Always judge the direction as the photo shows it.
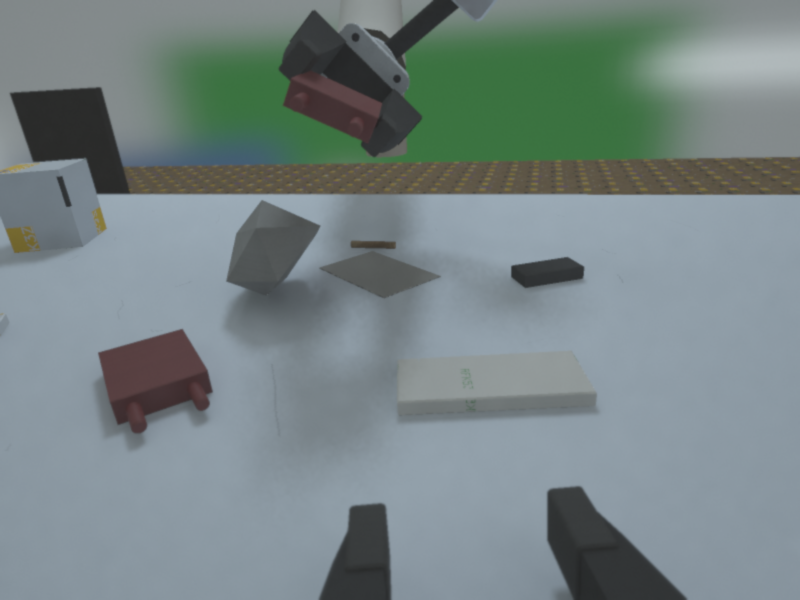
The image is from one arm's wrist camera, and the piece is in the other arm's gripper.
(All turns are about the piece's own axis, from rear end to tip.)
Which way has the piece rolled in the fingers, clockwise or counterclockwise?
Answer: Counterclockwise

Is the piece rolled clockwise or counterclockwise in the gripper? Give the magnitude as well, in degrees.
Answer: Counterclockwise, 19°
